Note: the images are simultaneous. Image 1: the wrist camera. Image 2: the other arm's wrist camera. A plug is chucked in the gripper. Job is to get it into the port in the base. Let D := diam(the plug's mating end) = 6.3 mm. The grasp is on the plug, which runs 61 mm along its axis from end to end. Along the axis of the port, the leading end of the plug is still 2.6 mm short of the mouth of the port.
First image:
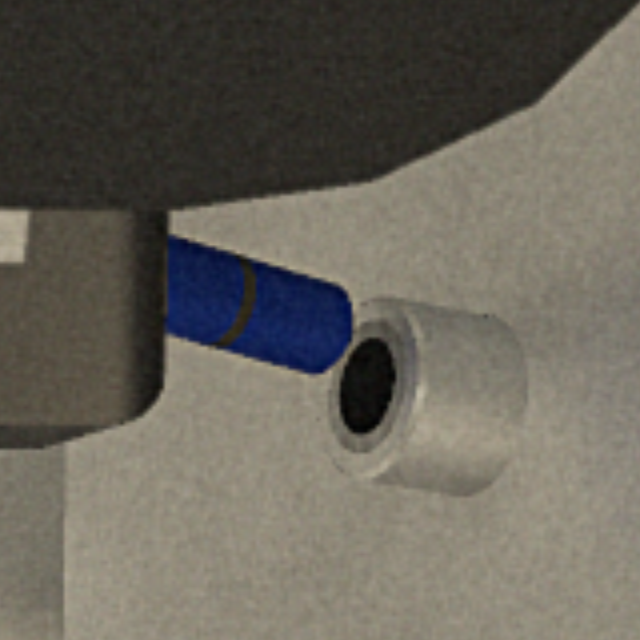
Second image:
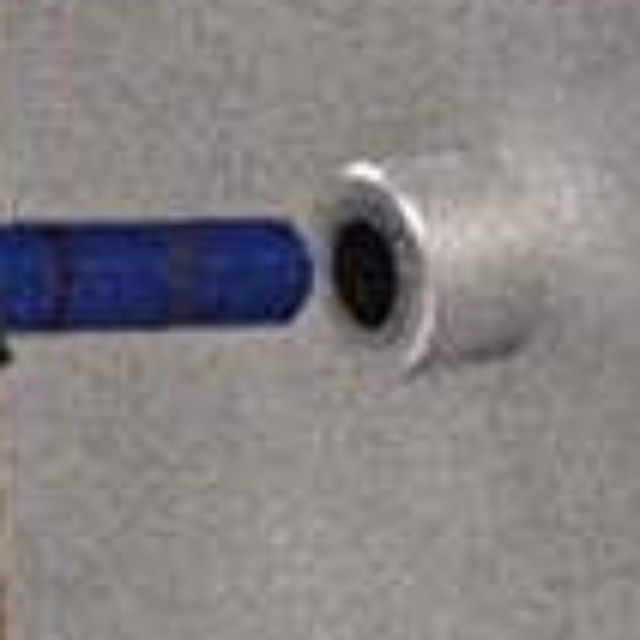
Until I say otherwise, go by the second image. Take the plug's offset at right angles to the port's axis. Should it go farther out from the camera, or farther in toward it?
Farther in toward the camera, 3.3 mm.
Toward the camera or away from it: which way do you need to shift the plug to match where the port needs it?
Toward
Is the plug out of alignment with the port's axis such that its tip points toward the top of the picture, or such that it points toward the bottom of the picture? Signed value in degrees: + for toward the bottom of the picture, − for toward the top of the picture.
+7
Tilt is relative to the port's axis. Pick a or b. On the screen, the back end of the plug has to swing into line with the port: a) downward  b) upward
a
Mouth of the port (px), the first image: (367, 386)
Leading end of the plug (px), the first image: (332, 332)
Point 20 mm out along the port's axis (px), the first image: (104, 336)
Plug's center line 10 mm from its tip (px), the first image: (213, 297)
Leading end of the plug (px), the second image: (293, 271)
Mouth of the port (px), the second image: (364, 274)
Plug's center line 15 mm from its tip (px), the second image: (66, 277)
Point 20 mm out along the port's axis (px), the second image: (67, 324)
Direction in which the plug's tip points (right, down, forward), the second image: [0.72, -0.02, 0.69]
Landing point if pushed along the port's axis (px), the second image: (330, 265)
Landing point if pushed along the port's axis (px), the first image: (365, 338)
